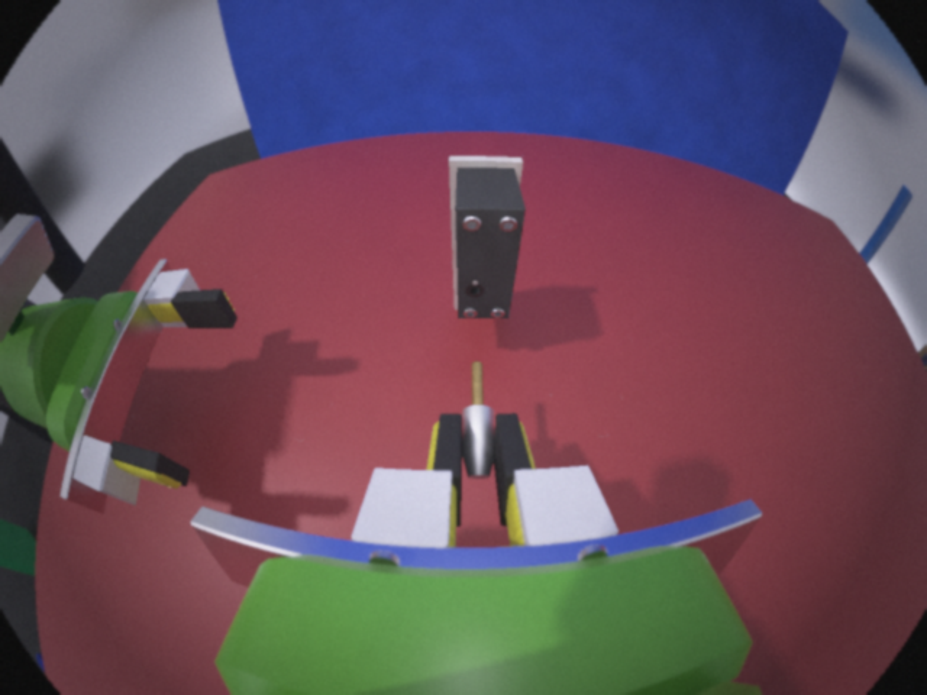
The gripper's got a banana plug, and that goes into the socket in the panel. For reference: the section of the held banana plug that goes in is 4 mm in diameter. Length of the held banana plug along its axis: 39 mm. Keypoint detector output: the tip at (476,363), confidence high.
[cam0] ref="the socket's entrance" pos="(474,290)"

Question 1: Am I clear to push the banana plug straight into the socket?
Yes. It's lined up and straight, so guide it straight in.
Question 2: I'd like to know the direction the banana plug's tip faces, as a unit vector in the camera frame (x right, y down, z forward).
[0.00, -0.83, 0.55]
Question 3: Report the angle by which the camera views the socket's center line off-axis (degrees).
47°
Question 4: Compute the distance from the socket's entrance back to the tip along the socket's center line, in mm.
34.2 mm
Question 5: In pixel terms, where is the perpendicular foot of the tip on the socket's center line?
(476,363)
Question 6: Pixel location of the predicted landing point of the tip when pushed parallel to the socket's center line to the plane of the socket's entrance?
(475,290)
